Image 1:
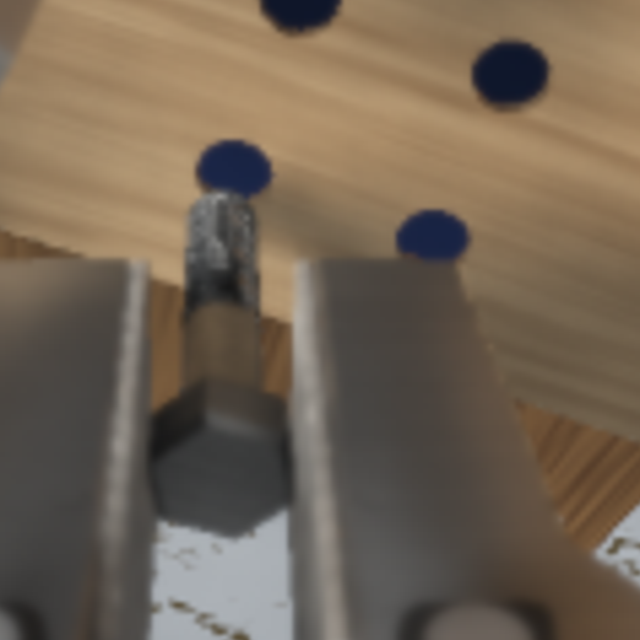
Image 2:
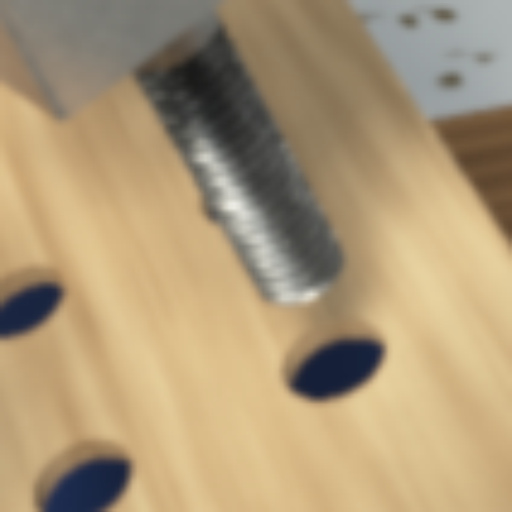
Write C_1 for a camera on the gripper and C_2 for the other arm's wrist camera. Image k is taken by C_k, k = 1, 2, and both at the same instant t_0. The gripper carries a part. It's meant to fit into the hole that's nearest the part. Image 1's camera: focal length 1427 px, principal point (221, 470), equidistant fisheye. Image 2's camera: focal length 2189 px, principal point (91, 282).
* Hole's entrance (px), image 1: (234, 174)
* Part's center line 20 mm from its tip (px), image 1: (221, 343)
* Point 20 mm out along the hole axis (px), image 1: (210, 285)
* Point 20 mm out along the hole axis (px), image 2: (223, 136)
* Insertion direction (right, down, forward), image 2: [0.39, 0.67, 0.63]
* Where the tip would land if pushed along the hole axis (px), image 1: (230, 179)
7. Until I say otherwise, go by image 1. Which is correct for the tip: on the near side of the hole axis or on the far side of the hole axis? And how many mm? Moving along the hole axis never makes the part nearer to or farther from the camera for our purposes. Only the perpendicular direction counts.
Far side, 0.6 mm
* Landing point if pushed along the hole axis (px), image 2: (342, 356)
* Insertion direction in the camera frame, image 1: [0.10, -0.61, 0.78]
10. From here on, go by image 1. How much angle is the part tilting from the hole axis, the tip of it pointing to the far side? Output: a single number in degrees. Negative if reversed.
1.5
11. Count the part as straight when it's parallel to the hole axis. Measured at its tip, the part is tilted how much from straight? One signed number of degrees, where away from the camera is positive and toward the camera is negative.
+1.5°
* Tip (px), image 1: (221, 219)
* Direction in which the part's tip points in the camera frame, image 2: [0.44, 0.70, 0.56]
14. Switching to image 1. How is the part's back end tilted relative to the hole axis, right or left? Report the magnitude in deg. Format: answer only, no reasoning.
Right, 5.5°
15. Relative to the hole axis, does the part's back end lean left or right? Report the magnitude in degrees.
Right, 5.5°
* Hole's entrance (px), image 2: (333, 359)
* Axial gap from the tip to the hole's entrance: 7.8 mm
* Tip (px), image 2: (302, 274)
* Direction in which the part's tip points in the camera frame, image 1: [0.00, -0.61, 0.79]
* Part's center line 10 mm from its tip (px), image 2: (236, 154)
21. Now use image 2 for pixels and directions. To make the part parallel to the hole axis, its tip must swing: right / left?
Left
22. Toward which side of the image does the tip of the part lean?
Right
